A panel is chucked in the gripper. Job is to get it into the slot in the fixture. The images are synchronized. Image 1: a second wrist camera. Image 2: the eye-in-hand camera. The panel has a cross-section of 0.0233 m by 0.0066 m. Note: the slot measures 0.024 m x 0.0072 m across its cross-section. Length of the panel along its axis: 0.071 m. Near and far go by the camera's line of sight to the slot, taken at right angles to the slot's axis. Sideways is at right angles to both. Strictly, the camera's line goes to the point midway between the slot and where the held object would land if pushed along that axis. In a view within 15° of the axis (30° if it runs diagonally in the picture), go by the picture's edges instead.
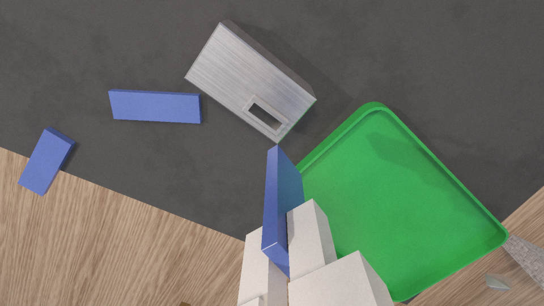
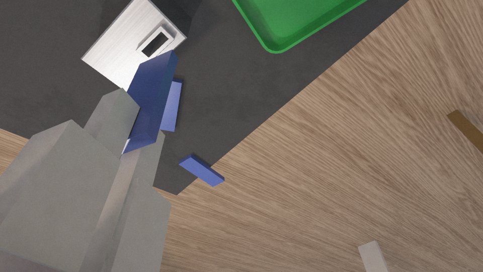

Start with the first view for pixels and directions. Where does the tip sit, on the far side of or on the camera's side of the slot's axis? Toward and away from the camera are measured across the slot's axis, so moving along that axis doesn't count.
Far side
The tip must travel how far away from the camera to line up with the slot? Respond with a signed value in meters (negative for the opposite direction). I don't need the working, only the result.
-0.0109
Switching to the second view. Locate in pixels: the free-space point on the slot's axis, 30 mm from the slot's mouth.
[145, 64]
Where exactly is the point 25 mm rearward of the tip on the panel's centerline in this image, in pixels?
[150, 83]
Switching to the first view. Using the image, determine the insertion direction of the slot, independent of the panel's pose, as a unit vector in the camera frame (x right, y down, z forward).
[0.01, -0.45, 0.89]
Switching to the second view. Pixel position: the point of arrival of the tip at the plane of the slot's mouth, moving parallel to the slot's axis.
[170, 32]
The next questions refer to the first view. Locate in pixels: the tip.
[284, 162]
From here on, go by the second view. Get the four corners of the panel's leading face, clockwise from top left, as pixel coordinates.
[139, 63], [172, 49], [178, 58], [146, 72]
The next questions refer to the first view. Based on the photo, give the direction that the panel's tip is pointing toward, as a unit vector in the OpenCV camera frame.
[0.02, -0.46, 0.89]
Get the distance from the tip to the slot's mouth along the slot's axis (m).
0.0426
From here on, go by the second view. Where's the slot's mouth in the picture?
[154, 45]
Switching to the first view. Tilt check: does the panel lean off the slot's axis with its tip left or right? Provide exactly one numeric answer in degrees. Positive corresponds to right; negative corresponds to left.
0.5
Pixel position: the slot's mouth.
[265, 117]
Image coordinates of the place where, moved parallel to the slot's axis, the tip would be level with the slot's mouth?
[282, 132]
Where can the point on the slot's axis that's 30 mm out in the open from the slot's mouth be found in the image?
[263, 135]
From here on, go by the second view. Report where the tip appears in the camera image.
[159, 61]
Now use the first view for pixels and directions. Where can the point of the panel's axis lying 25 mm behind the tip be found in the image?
[285, 188]
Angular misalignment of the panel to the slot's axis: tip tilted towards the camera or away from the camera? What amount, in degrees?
0.3° towards
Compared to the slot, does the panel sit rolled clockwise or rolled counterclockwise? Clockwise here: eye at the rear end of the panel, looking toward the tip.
Clockwise
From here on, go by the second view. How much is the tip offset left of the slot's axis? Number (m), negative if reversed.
-0.0064
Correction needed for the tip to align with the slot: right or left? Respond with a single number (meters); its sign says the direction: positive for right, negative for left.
-0.0064
